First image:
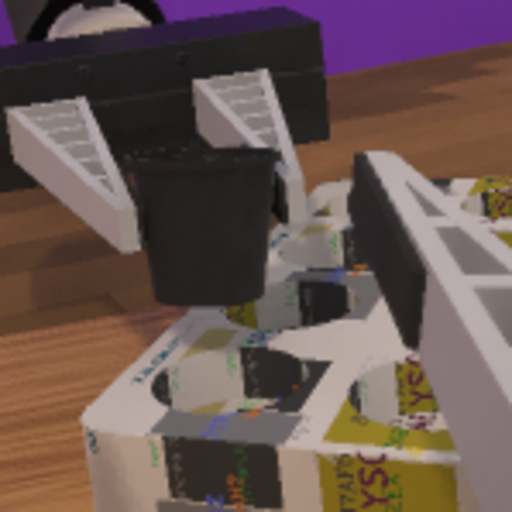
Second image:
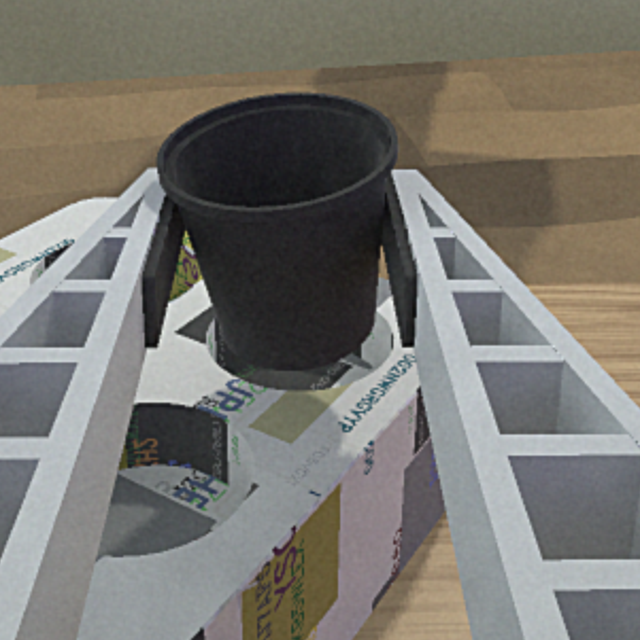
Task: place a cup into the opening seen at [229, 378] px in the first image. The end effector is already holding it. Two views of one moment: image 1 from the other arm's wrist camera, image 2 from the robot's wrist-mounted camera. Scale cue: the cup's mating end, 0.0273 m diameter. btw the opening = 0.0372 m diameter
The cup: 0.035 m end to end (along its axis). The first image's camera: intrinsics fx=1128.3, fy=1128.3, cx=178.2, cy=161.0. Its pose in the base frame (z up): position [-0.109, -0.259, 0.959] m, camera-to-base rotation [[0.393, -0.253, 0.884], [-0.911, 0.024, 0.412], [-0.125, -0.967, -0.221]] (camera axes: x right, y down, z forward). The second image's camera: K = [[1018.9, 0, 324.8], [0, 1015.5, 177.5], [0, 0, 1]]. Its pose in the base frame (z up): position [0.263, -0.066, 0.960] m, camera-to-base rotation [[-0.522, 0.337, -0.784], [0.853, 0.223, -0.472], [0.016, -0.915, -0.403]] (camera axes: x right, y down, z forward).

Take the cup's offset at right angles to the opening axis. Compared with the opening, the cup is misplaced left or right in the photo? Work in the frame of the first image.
Left

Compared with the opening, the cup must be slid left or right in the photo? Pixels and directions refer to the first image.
Right

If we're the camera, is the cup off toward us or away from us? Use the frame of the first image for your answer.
away from us

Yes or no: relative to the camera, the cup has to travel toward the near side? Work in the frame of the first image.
Yes

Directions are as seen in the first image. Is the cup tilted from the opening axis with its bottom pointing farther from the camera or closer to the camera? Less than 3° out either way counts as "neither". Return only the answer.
closer

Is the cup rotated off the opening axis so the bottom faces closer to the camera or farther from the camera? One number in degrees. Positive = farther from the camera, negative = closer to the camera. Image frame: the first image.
-8
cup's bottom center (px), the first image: (209, 295)
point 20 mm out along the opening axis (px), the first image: (219, 298)
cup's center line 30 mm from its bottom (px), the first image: (204, 175)
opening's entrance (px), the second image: (300, 335)
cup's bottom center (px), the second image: (298, 319)
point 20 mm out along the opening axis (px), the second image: (300, 246)
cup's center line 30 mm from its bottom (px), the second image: (280, 173)
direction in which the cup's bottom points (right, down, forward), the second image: [0.08, 0.86, 0.51]
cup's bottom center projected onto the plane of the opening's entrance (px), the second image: (298, 388)
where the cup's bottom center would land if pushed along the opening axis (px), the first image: (216, 350)
